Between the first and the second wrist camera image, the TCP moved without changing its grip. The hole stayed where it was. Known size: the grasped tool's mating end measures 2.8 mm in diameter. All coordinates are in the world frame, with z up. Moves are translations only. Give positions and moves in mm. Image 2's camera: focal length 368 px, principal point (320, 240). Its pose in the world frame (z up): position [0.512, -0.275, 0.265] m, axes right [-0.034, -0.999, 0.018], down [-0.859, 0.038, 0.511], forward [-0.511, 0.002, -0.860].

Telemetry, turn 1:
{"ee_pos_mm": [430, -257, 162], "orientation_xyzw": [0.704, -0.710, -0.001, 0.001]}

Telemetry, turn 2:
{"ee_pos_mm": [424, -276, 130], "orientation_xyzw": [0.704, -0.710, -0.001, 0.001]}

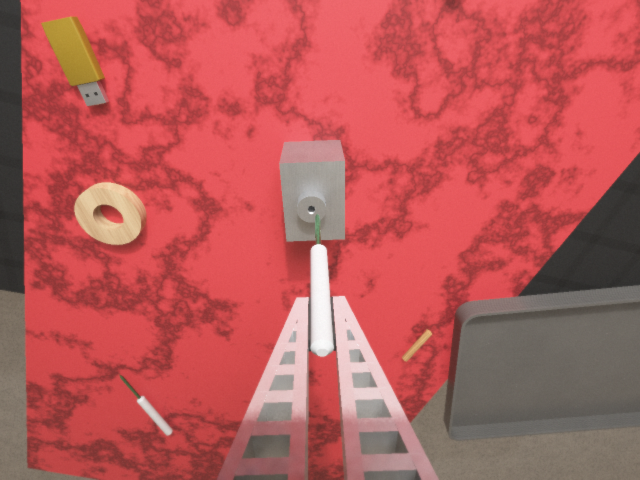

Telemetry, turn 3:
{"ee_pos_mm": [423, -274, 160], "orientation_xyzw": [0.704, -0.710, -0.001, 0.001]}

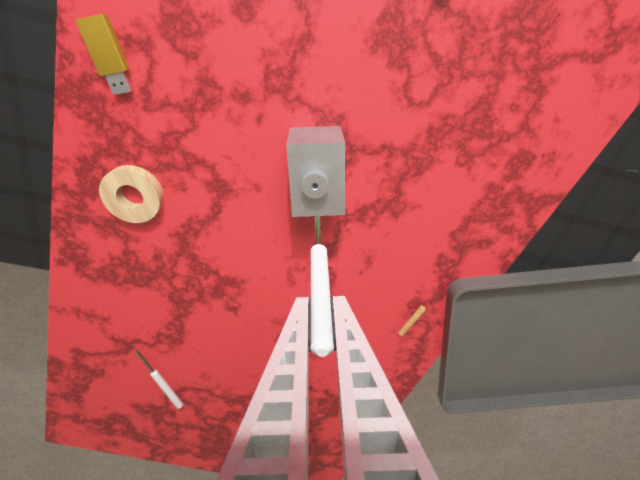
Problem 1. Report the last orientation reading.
[0.704, -0.710, -0.001, 0.001]
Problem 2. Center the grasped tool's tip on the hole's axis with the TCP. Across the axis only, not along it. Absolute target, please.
[423, -273, 160]
